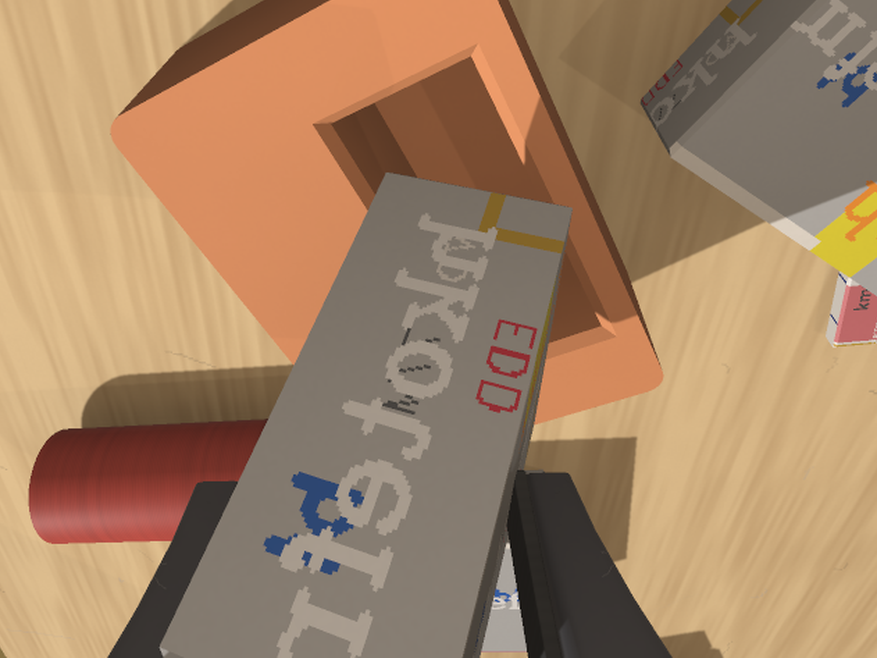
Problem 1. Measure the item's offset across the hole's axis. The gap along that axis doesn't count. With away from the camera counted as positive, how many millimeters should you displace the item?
-0.8 mm

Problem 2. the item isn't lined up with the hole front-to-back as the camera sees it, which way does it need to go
forward, toward the camera

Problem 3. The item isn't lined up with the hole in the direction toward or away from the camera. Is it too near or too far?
Too far

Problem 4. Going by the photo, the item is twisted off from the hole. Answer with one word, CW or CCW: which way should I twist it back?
CCW

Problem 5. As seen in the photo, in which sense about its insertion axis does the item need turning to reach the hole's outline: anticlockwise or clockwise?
anticlockwise

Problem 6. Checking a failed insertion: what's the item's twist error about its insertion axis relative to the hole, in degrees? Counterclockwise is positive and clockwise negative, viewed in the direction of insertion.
-27°

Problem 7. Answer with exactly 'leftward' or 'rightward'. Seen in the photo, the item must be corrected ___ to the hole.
rightward

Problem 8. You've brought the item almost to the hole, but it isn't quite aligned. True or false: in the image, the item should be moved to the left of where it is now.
False

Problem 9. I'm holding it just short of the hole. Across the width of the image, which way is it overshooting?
To the left.

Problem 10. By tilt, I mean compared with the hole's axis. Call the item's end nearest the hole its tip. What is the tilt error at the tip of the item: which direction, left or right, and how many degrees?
Right, 18°

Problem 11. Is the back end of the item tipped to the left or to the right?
left

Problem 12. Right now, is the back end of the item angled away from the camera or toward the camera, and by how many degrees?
Away from the camera, 15 degrees

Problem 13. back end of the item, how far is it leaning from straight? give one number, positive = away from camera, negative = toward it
+15°

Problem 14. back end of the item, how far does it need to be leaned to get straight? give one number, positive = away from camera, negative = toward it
-15°
